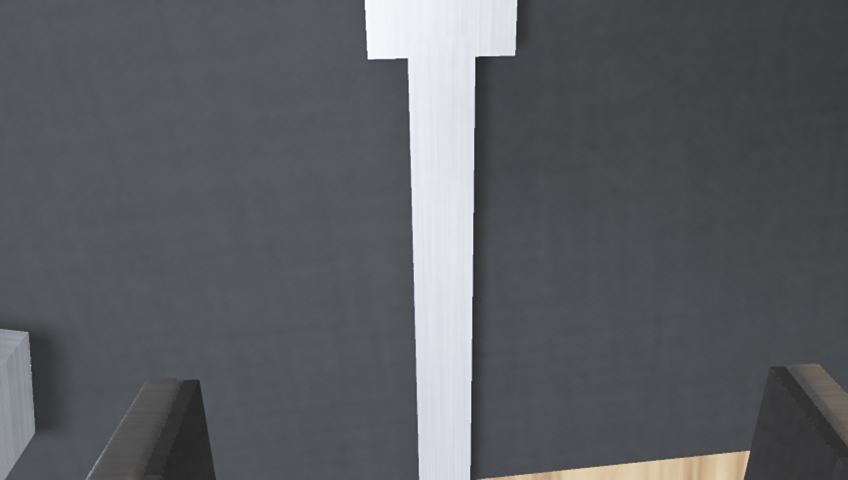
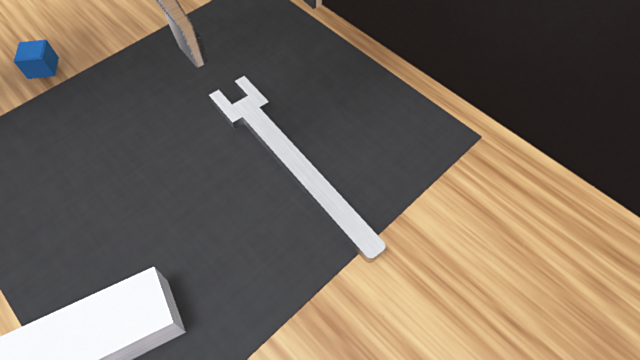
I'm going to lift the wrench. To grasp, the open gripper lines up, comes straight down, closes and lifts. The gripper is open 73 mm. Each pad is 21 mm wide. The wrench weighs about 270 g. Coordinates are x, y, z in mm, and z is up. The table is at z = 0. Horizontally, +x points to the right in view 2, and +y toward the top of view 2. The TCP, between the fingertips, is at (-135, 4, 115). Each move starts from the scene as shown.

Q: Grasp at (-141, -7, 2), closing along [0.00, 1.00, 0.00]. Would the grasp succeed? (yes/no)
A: no

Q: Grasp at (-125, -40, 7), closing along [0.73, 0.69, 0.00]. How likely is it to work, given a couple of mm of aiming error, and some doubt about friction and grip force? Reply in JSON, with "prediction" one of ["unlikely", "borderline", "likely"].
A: {"prediction": "borderline"}

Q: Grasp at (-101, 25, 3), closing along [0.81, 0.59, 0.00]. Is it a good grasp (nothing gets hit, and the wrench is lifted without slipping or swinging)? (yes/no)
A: no

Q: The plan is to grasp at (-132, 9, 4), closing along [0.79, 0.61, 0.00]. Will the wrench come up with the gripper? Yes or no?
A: Yes

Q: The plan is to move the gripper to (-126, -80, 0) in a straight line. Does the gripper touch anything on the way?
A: Yes.

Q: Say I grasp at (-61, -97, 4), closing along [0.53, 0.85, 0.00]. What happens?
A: It swings in the fingers, since they grip too far from its center of mass.

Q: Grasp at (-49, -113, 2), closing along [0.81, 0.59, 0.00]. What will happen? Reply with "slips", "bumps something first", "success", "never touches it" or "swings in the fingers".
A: never touches it

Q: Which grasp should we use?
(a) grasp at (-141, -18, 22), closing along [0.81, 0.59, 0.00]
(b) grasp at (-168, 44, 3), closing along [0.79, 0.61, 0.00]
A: (b)

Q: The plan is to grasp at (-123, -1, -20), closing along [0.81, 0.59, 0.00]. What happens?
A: A finger hits the table on the way in.
